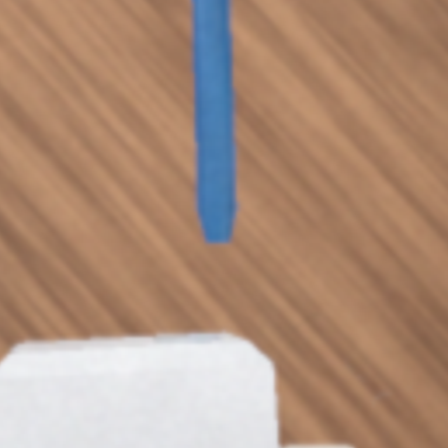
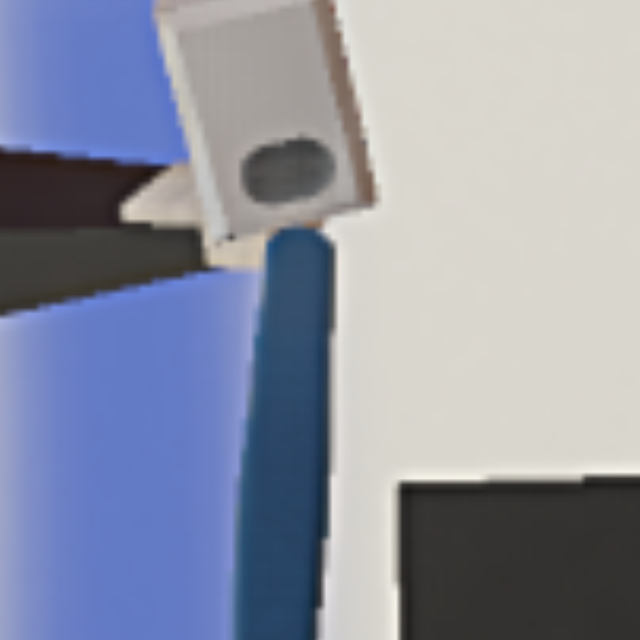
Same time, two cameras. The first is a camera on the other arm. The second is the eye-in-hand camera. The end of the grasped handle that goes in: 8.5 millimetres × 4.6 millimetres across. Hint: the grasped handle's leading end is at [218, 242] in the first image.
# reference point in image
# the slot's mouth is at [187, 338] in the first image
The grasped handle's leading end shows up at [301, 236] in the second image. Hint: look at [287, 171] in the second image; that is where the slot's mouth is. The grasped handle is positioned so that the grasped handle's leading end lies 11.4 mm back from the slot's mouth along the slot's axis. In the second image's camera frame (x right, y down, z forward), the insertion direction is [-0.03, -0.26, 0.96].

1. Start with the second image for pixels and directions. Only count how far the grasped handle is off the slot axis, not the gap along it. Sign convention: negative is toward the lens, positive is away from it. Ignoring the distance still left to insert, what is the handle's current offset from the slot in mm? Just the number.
4.5
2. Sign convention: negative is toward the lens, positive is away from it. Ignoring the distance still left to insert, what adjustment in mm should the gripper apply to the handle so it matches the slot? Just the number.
-4.5
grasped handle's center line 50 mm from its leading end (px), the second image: [287, 447]
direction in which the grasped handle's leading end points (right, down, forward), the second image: [0.03, -0.30, 0.95]
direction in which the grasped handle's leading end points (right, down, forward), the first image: [0.02, 0.99, -0.16]
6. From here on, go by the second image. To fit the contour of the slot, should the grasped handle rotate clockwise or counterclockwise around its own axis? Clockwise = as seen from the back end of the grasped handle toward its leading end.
counterclockwise
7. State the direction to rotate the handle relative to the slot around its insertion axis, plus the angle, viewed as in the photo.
counterclockwise, 16°
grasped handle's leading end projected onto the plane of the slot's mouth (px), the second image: [298, 203]
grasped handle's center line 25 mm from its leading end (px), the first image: [212, 47]
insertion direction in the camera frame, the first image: [0.05, 0.97, -0.23]
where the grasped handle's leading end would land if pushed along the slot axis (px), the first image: [223, 336]
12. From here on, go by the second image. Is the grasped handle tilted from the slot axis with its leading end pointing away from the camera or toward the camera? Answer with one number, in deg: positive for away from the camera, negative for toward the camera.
-2
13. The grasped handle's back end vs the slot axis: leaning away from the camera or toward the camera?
away
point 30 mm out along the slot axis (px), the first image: [175, 98]
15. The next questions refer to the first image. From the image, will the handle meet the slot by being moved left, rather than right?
Yes
